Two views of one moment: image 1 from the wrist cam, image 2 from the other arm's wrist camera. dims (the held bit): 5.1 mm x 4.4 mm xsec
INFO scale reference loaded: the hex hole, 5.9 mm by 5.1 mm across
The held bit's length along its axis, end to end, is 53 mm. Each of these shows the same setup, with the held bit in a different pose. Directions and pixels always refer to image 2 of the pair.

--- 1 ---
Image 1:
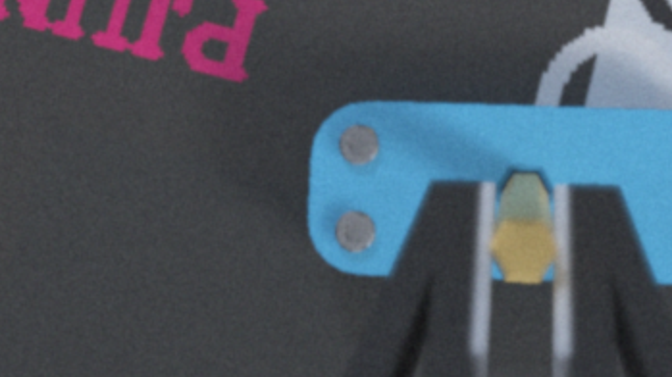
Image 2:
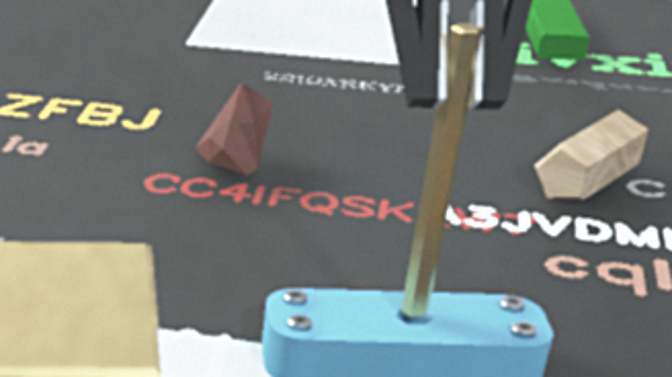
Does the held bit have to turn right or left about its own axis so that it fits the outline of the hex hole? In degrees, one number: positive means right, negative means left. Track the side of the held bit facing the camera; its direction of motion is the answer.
0
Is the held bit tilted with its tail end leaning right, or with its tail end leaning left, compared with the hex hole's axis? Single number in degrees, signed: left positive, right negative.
0
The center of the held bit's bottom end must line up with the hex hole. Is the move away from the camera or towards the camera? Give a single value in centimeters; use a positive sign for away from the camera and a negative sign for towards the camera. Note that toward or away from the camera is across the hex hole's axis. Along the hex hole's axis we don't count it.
0.0

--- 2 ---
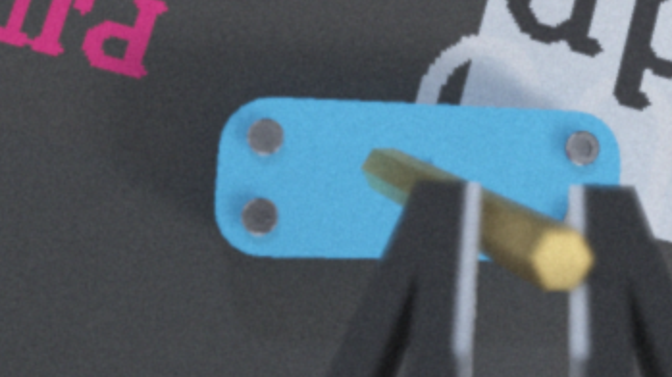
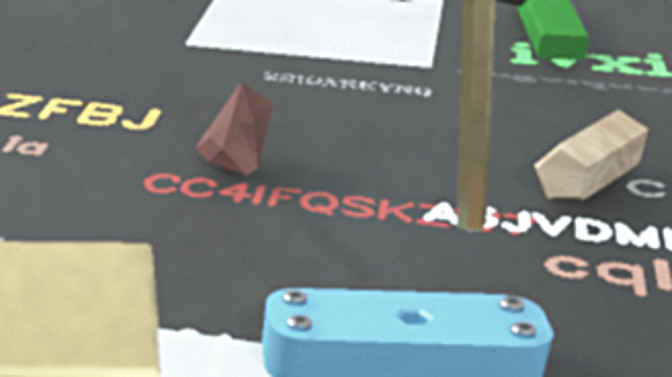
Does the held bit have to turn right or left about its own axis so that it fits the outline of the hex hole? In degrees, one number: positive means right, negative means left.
-1
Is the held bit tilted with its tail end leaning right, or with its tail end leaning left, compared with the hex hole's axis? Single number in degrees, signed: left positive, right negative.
9
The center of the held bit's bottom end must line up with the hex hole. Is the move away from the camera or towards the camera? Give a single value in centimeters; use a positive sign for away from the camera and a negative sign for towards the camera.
0.1

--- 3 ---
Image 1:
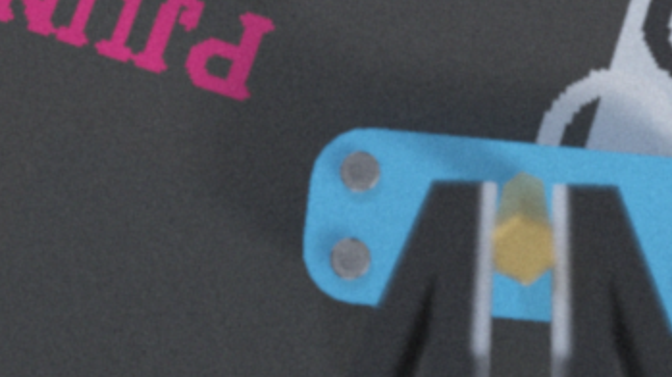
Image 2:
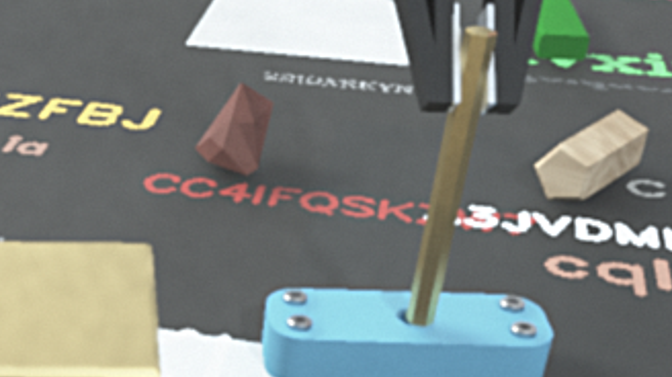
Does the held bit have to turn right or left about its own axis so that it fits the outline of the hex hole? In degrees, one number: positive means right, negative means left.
18
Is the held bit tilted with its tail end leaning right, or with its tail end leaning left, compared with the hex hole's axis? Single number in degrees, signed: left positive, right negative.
-1
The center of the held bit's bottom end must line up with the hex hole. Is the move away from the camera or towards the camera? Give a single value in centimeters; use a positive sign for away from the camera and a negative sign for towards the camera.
0.4

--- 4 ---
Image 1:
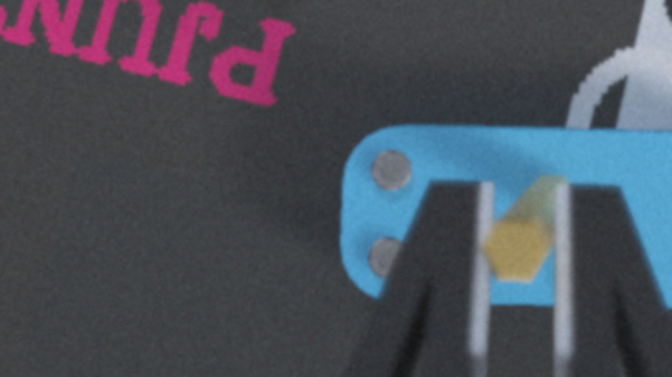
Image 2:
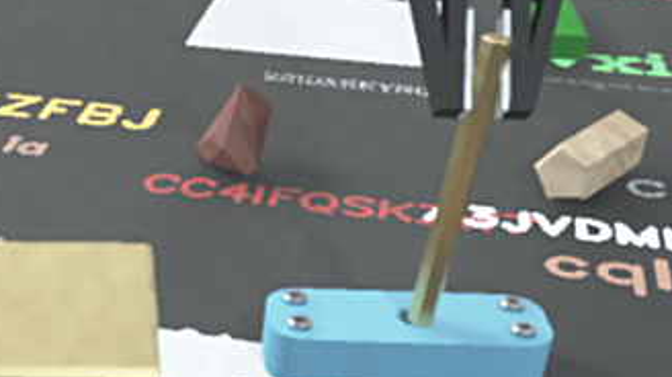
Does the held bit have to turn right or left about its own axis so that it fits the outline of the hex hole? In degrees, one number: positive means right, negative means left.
0
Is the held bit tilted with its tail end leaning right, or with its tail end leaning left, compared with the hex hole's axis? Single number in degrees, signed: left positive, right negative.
-4
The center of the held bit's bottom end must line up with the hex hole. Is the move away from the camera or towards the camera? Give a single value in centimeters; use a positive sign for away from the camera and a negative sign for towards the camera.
0.2

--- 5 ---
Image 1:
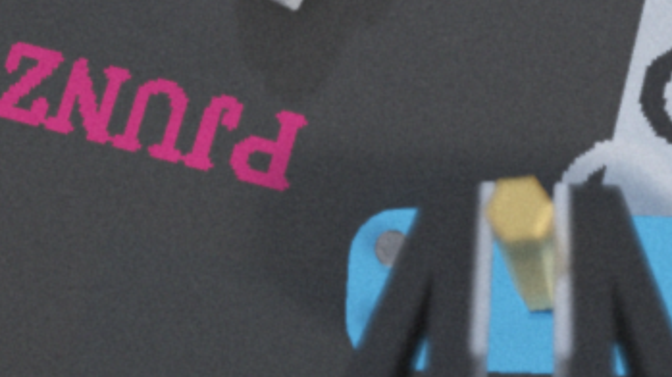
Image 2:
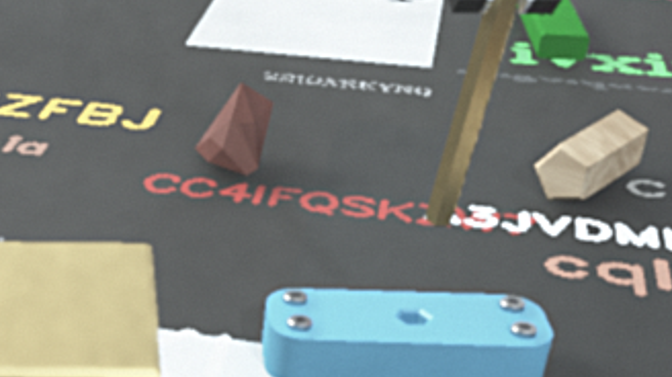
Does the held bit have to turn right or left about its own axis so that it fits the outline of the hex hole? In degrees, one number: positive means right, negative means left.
-7
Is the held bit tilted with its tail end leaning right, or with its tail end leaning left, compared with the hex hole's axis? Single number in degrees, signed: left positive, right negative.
-5
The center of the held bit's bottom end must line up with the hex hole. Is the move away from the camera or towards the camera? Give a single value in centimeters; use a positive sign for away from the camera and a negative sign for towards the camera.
0.2

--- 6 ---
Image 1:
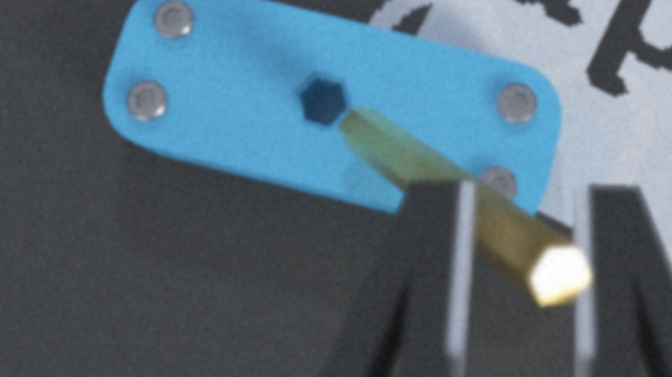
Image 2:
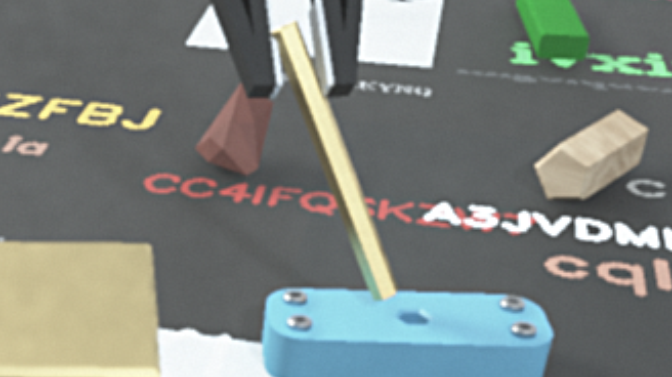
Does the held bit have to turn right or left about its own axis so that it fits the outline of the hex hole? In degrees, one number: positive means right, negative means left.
-12
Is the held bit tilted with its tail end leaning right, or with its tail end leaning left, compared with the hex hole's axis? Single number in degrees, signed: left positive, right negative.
28
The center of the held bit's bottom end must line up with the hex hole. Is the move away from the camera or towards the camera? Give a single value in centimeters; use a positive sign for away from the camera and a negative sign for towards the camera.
-0.1
